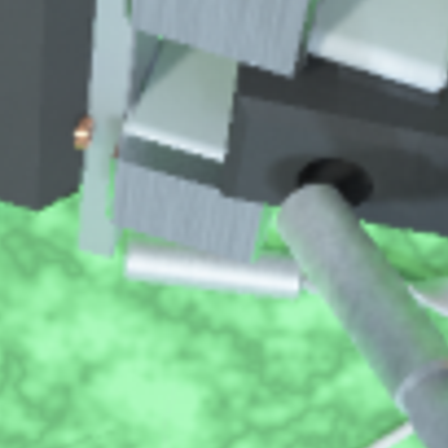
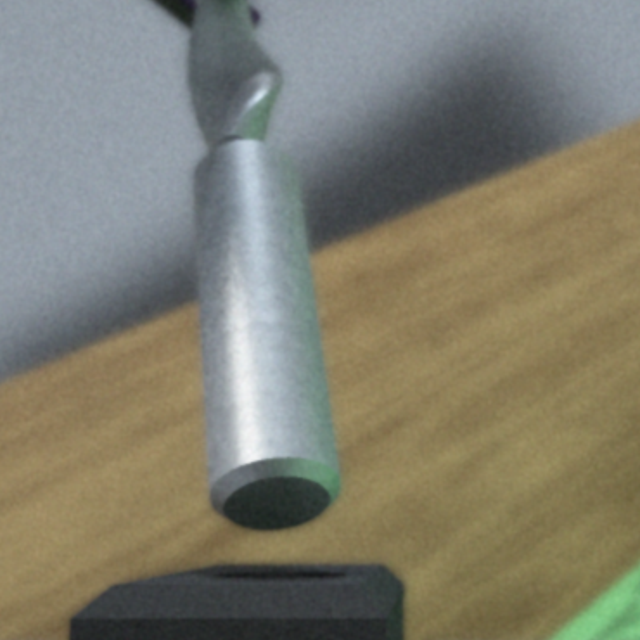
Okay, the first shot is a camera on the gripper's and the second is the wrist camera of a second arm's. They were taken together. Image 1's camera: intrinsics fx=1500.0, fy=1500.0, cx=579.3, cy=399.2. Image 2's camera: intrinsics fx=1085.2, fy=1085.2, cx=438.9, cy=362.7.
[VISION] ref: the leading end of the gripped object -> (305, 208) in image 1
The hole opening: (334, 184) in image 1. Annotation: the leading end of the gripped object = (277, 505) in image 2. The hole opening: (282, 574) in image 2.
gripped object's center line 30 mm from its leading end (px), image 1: (410, 357)
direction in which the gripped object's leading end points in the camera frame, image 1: [-0.53, -0.69, 0.49]
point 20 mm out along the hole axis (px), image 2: (287, 320)
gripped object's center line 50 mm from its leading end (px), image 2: (236, 82)
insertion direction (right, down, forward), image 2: [0.00, 0.99, -0.14]
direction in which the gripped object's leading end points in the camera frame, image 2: [0.17, 0.79, -0.59]
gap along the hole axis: 5.3 mm
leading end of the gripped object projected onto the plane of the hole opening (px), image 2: (275, 577)
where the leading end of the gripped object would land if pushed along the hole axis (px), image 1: (308, 179)
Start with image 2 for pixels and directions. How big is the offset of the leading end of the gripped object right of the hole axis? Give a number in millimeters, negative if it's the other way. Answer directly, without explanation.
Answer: -0.5
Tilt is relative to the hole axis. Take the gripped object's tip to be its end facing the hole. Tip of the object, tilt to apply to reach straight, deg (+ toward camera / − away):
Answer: -30°
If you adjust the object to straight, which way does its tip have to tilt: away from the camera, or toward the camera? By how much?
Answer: Away from the camera, 30 degrees
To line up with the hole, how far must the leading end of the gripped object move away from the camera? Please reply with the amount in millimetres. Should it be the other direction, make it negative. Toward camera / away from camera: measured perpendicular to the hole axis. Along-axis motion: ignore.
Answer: 3.6
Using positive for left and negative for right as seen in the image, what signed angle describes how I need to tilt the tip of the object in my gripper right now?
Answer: 6°
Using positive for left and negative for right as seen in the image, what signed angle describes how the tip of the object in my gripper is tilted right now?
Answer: -6°
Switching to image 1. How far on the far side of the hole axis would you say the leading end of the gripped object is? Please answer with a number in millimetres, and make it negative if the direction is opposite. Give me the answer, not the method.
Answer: -0.3
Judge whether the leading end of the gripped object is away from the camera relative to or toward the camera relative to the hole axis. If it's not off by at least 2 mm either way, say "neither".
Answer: neither
